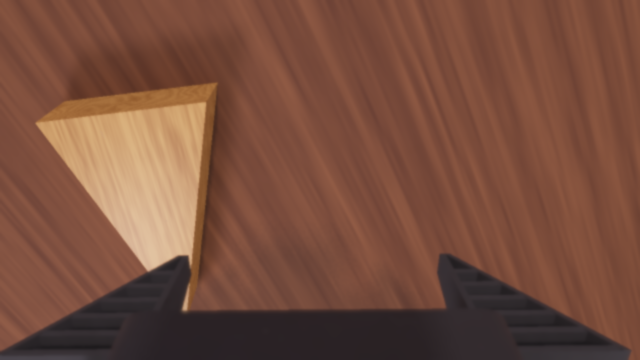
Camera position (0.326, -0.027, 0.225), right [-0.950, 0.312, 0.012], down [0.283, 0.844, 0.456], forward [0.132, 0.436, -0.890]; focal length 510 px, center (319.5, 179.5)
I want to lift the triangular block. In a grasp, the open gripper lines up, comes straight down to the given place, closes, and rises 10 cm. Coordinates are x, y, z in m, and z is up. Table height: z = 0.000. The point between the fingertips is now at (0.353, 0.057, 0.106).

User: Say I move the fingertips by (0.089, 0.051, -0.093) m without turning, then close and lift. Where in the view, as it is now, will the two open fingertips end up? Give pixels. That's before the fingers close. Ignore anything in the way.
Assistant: (111, 276) and (249, 275)

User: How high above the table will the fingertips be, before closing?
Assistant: 0.013 m

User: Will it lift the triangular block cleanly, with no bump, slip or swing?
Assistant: Yes

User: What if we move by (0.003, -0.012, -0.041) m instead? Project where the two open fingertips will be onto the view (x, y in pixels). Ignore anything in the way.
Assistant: (194, 167) and (397, 167)

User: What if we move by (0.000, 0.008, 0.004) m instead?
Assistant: (198, 295) and (447, 293)

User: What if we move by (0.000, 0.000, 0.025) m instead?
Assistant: (168, 325) and (460, 323)
